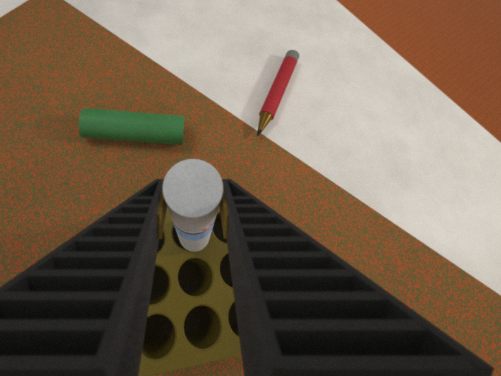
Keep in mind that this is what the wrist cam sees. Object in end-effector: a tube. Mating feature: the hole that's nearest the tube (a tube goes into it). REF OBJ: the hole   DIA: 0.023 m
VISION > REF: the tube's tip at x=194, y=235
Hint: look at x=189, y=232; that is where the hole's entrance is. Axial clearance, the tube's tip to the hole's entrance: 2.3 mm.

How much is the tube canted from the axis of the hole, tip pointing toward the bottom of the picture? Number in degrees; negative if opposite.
1

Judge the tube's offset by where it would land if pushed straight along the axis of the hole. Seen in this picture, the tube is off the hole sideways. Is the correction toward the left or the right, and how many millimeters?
Toward the left, 3.5 mm

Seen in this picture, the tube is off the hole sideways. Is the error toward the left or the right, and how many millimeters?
Toward the right, 3.5 mm

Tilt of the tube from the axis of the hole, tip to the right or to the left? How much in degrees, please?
Right, 6°

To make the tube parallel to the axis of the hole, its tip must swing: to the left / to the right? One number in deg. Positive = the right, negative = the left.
-6

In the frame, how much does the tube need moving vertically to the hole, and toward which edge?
2.5 mm, toward the top edge
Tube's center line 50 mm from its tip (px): x=193, y=221
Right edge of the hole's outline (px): x=205, y=232
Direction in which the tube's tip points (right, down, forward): [0.00, 0.45, 0.89]
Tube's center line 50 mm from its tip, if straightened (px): x=203, y=223
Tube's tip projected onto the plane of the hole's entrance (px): x=193, y=235
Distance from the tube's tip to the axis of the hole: 4.3 mm
